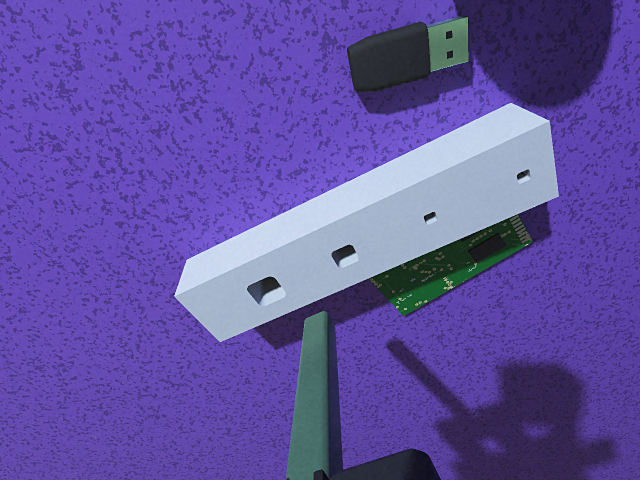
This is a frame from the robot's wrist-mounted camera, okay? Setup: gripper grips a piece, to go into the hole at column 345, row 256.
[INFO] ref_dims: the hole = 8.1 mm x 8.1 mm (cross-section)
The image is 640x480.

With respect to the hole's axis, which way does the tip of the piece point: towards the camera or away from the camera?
Away
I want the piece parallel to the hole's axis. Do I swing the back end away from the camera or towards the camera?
Away
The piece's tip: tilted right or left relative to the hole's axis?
Right
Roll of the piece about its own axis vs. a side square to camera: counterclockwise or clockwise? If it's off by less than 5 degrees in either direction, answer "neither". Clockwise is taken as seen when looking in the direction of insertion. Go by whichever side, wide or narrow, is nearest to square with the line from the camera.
Counterclockwise
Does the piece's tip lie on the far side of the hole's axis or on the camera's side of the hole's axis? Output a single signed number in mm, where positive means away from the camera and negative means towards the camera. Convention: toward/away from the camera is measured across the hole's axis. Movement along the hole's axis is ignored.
7
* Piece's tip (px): (320, 325)
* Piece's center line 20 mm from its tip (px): (318, 362)
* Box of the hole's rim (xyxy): [329, 243, 360, 269]
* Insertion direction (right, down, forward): [-0.09, -0.55, 0.83]
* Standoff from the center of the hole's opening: 22 mm
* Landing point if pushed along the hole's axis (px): (314, 278)
